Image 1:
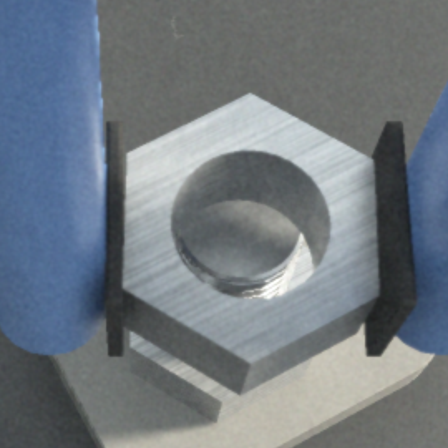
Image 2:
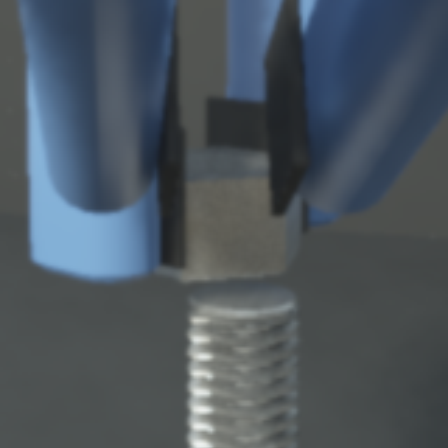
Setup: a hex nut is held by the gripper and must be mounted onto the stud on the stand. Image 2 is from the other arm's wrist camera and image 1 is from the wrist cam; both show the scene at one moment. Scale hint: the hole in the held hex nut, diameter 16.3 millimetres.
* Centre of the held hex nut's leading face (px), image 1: [240, 267]
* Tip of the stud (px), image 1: [240, 218]
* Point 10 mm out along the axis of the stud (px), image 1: [247, 185]
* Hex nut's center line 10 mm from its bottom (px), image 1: [247, 235]
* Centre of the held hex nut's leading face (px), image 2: [204, 255]
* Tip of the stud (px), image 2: [243, 295]
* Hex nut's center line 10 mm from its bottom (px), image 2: [204, 187]
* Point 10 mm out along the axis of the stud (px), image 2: [243, 226]
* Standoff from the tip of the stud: 4 mm
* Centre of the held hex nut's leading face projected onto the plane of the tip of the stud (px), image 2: [205, 284]
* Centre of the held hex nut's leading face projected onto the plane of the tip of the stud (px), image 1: [236, 280]
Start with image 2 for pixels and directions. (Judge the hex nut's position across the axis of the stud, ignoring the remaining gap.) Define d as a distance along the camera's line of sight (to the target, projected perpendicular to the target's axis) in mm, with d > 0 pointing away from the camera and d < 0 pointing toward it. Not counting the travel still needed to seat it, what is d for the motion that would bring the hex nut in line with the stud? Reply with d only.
-5
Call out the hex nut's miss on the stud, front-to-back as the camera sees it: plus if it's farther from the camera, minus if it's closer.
+5 mm
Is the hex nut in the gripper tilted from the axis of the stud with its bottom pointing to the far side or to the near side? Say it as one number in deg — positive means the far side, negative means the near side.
0.0
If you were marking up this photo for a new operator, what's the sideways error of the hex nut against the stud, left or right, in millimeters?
Left, 5 mm
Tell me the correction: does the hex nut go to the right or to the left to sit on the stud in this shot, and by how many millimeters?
To the right, 5 millimeters
